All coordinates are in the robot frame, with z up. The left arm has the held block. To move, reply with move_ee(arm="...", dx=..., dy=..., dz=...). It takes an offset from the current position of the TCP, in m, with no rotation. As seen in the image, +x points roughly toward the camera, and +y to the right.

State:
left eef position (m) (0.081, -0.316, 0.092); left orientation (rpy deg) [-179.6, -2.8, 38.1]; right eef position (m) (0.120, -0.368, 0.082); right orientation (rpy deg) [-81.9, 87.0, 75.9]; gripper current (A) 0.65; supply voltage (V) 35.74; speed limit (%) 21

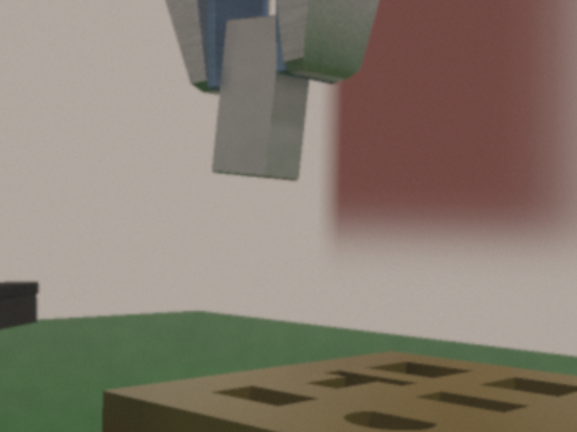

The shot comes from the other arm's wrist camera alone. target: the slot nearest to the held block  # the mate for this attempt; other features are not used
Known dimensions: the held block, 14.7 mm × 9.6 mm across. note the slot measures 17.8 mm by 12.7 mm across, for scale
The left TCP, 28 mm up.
move_ee(arm="left", dx=0.000, dy=0.000, dz=0.028)
